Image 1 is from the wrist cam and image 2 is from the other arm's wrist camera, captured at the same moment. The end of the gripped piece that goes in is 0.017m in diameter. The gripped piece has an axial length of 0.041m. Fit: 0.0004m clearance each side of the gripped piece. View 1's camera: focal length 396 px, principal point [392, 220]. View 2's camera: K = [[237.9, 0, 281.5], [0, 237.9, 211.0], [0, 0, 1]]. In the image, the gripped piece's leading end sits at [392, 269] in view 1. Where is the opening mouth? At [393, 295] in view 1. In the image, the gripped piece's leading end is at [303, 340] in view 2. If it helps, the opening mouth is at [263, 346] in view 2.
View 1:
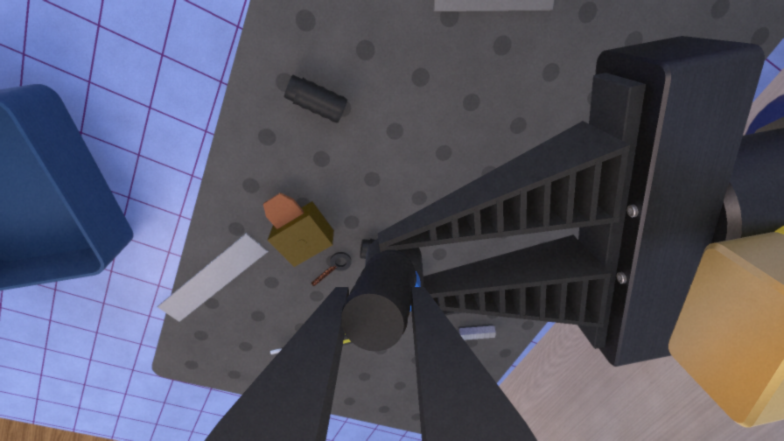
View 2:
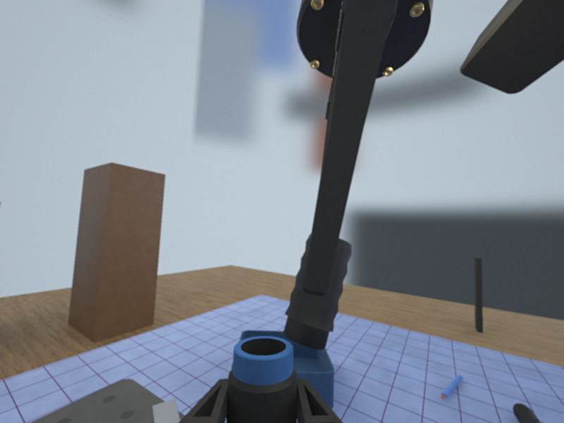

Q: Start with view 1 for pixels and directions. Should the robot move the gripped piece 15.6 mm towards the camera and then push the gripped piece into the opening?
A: No. That move goes the wrong way. Swing the gripped piece's rear end 8° right and 16° away from the camera, pivoting on its leading end. Shift the gripped piece 15.6 mm away from the camera. Then push it straight in.
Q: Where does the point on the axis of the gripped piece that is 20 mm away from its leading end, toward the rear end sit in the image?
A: [384, 291]
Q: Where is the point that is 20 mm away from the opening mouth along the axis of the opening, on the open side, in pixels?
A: [392, 332]
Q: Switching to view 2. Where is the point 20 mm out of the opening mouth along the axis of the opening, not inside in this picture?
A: [264, 292]
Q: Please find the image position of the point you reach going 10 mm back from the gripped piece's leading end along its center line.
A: [310, 314]
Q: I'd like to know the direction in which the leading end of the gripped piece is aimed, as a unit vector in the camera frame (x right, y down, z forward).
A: [-0.30, 0.92, -0.26]
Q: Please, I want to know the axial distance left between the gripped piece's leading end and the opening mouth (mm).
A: 2.6
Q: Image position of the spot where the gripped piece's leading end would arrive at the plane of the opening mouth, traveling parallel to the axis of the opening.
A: [303, 347]
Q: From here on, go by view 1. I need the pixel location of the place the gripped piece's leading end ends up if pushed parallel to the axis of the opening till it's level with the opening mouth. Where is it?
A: [392, 265]
